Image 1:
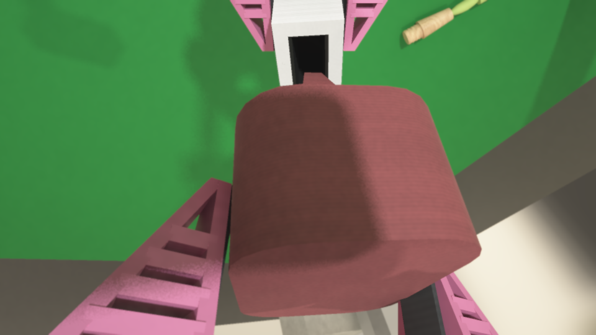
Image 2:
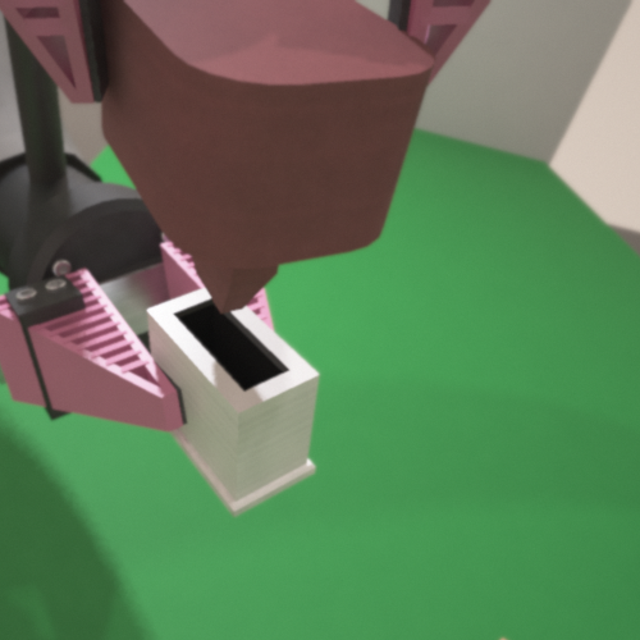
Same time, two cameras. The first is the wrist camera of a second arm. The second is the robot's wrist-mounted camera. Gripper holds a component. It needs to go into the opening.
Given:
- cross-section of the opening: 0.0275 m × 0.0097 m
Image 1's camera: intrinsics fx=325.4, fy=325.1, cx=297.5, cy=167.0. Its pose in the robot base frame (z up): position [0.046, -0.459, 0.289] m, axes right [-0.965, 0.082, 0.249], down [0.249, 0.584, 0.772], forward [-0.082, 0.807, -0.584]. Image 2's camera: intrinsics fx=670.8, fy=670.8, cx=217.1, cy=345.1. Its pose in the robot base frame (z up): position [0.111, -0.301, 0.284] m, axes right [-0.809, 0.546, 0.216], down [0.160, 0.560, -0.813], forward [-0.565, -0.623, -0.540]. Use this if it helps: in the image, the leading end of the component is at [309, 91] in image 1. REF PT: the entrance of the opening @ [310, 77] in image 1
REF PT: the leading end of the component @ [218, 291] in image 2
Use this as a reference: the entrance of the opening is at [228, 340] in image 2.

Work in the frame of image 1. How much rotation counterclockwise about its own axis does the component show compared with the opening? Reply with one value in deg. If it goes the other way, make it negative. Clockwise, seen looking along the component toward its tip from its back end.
-9

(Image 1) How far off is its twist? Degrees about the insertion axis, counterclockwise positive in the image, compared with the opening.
-9
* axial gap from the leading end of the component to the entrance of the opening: 11.0 mm
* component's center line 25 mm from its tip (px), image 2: [231, 185]
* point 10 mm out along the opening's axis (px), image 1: [310, 98]

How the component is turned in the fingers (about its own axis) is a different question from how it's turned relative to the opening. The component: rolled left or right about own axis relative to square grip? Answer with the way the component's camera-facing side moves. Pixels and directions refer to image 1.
left

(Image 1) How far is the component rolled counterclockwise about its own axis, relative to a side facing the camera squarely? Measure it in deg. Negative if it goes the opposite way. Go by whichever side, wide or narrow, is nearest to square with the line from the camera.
-12

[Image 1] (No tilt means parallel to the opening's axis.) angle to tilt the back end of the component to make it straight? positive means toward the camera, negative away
+4°

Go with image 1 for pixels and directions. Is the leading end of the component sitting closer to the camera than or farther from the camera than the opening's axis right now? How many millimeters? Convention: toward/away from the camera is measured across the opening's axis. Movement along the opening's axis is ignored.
3.8 mm closer

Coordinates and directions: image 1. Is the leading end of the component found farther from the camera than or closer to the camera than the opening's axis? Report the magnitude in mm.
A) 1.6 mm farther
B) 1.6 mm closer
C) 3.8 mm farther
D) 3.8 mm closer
D
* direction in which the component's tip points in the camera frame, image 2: [-0.09, 0.73, 0.68]
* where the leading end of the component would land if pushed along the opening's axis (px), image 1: [309, 67]
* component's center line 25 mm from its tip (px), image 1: [318, 162]
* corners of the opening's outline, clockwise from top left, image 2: [177, 314], [213, 300], [284, 369], [245, 387]
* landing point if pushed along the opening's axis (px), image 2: [218, 330]
